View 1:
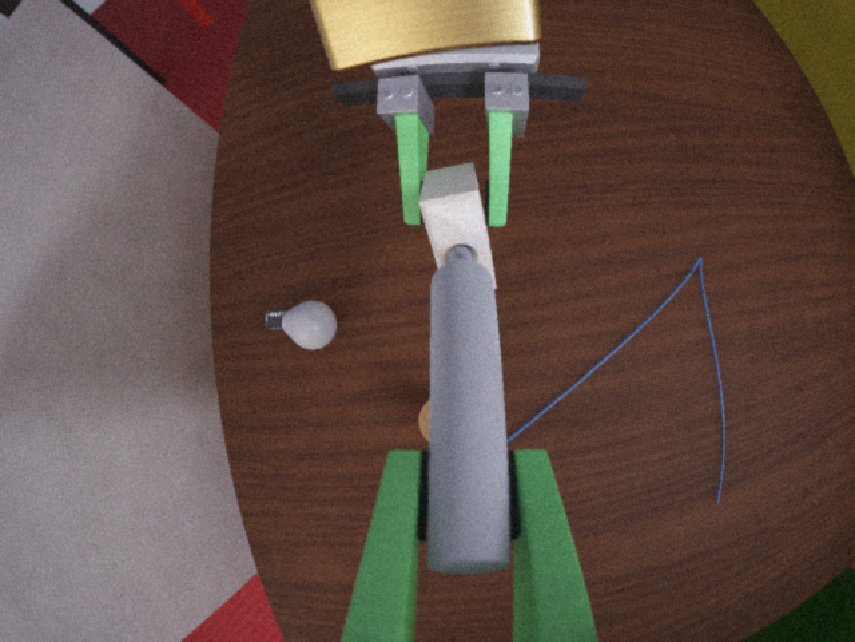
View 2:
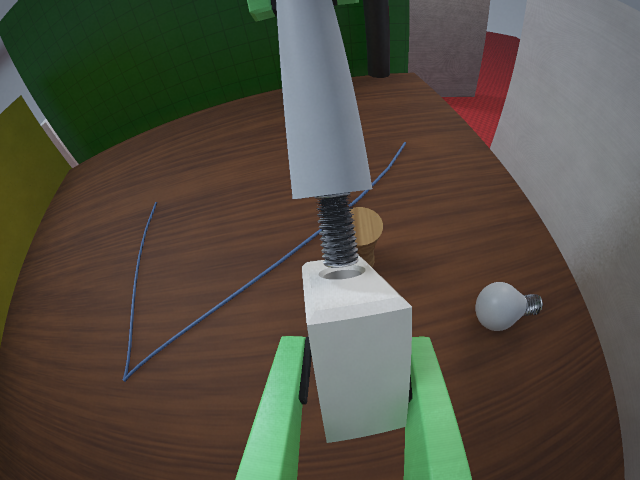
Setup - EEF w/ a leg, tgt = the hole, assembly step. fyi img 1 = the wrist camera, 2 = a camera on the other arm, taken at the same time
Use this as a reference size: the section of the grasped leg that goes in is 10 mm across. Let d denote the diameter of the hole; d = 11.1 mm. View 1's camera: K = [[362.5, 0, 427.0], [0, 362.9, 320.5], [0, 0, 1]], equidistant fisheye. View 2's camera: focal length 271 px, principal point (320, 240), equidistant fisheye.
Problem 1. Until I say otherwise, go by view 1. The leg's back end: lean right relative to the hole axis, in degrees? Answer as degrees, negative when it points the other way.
1
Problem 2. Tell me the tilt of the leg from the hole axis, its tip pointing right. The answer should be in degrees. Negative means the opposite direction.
-1
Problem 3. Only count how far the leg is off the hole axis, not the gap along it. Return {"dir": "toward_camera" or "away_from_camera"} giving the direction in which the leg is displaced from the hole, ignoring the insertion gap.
{"dir": "toward_camera"}
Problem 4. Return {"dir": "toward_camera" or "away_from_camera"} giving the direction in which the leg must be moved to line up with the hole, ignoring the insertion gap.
{"dir": "away_from_camera"}
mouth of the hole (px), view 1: (461, 258)
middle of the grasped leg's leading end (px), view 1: (460, 257)
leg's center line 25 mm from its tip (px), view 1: (462, 297)
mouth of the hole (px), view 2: (342, 271)
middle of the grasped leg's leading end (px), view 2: (341, 262)
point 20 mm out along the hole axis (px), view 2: (334, 200)
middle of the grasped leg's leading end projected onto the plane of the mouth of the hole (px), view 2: (342, 274)
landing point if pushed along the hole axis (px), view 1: (460, 253)
